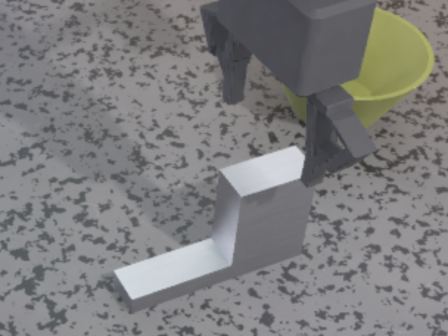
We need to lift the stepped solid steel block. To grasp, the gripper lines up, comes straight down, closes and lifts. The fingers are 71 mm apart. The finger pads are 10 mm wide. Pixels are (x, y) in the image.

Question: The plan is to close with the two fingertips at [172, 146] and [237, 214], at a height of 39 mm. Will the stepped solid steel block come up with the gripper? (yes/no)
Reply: no
